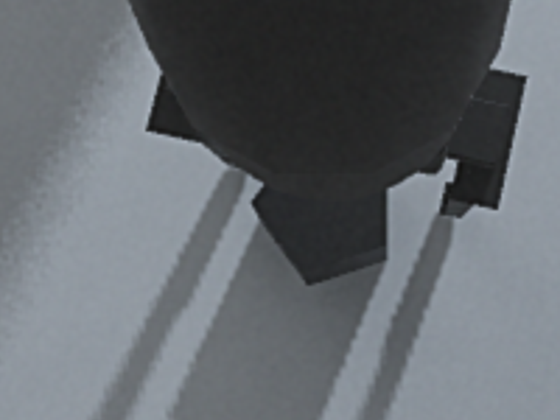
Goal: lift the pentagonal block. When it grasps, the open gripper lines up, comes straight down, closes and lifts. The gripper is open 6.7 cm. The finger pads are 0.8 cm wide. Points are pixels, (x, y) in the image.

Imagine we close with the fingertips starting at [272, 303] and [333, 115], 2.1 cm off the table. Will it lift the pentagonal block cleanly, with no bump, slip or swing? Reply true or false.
true
